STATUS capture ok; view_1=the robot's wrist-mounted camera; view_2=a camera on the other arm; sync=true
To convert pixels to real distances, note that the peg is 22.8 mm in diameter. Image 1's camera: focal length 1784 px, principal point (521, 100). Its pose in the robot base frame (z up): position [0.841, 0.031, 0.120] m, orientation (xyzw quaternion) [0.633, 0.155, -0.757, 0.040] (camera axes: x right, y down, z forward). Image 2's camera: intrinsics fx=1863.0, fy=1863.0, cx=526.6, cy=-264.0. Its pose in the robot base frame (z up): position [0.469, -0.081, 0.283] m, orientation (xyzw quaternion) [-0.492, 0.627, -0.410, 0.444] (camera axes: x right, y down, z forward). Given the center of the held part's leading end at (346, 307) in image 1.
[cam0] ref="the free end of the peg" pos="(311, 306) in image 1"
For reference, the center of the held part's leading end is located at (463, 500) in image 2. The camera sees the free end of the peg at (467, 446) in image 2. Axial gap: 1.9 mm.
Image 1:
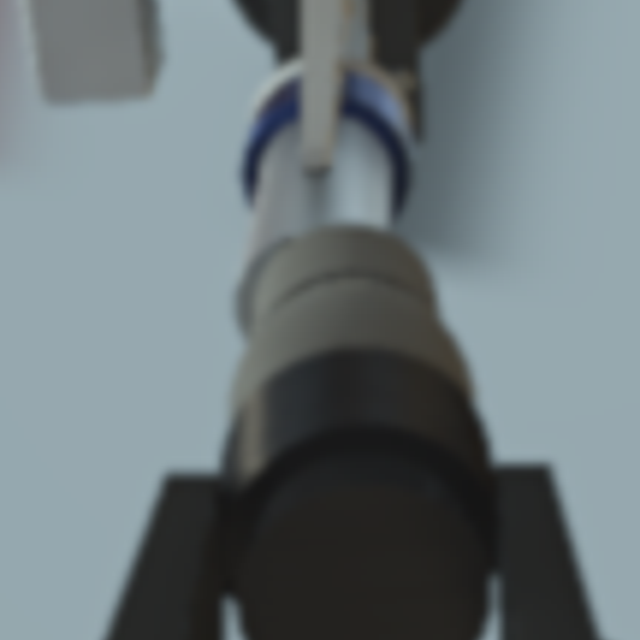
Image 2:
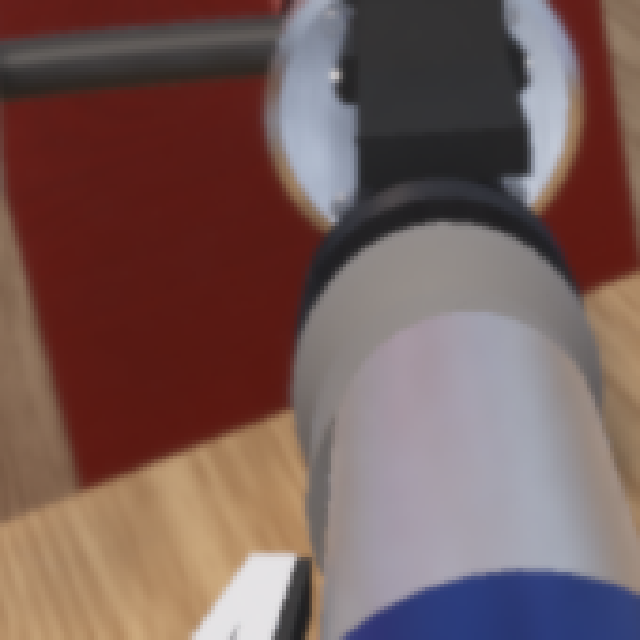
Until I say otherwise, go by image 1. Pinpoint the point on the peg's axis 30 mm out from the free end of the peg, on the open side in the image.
(300, 398)

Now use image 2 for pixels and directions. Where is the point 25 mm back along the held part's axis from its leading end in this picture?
(451, 411)

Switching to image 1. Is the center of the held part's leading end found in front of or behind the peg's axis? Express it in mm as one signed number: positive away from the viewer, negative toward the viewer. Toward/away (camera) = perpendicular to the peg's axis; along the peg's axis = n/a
-1

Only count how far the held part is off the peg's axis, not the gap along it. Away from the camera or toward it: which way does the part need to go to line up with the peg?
away

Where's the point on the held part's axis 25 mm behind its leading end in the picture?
(351, 382)

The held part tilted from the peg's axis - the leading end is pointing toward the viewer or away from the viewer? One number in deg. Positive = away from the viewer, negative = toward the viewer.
1

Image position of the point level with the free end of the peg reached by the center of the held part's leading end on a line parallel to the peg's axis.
(347, 302)

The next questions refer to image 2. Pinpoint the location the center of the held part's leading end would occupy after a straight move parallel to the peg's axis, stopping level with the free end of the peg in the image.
(464, 509)

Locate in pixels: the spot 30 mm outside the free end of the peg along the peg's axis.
(453, 334)
